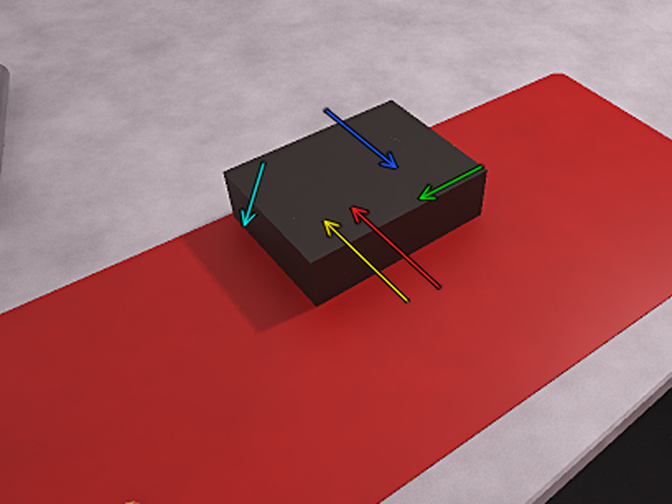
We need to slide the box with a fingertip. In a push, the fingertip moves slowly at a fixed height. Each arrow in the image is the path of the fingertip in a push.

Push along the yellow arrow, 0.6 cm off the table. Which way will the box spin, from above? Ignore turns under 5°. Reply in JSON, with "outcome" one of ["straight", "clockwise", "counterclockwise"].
{"outcome": "clockwise"}
